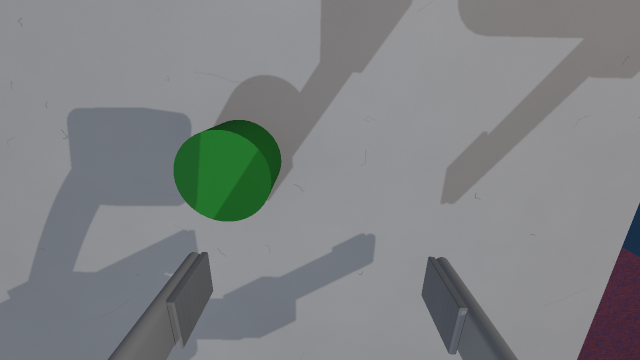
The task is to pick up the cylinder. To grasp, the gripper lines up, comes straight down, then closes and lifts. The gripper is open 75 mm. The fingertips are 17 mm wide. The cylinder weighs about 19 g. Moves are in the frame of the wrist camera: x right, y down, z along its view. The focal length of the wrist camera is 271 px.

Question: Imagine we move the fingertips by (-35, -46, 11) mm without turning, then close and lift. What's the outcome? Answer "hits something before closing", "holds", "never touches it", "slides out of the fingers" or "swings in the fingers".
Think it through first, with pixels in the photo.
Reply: Open fingertips: (133, 145) and (324, 149)
Their height above the table: 6 mm
Way in: clear.
The fingers overlap it by 18 mm from their tips.
Width at the pads: 32 mm
Once gripped, the pads press on it head-on.
Weight: about 19 g
Center of mass: (233, 167), 7 mm horizontally from the middle of where it's gripped
The pads can hold that.
Answer: holds

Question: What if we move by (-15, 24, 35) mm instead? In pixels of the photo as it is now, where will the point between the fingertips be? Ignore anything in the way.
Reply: (286, 298)

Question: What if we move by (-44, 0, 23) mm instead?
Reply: (217, 255)

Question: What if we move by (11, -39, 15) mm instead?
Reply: (344, 164)

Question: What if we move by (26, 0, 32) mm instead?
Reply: (374, 250)

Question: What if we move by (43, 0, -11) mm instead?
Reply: (456, 286)

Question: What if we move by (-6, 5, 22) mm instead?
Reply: (305, 267)
